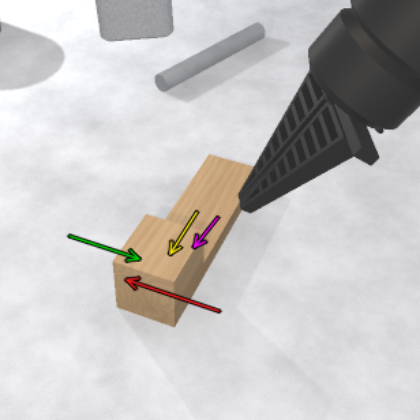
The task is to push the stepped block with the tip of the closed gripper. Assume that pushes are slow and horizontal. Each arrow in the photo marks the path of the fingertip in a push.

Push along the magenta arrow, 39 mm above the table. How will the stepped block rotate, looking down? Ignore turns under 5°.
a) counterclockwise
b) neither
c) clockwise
c
